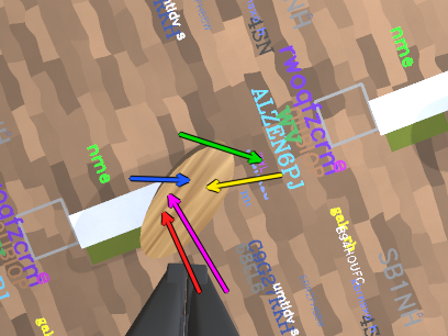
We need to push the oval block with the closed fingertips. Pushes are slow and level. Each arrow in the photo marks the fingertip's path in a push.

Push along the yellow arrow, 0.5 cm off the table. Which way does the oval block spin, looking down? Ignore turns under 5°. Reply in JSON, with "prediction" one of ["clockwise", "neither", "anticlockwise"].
{"prediction": "anticlockwise"}
